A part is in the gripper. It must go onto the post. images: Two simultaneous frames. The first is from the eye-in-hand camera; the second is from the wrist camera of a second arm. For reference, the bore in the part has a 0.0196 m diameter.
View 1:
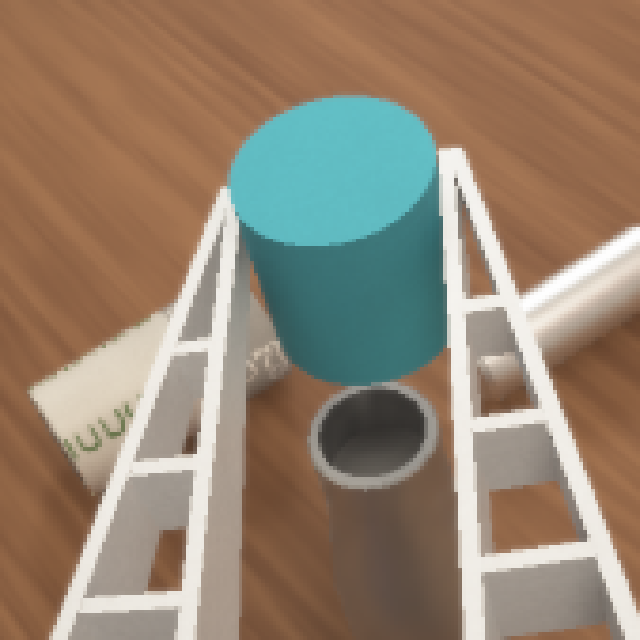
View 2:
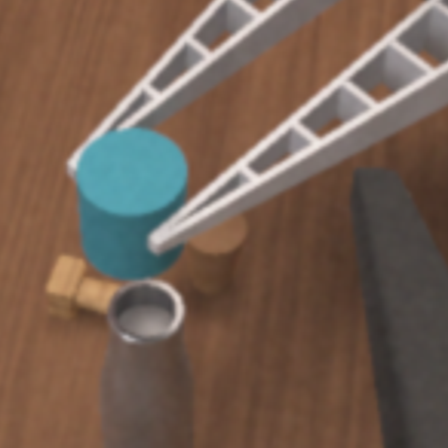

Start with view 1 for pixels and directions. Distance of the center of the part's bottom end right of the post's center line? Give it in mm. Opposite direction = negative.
3.8
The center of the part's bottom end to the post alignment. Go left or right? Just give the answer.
Left
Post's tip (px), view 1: [372, 432]
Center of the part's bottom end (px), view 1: [369, 311]
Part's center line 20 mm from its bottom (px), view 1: [338, 196]
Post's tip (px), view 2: [145, 309]
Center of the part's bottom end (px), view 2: [133, 238]
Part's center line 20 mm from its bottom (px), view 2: [131, 183]
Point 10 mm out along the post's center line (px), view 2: [145, 286]
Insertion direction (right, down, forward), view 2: [-0.01, 0.69, 0.72]
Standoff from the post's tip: 24.9 mm
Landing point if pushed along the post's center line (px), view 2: [134, 299]
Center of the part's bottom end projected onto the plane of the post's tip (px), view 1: [401, 429]
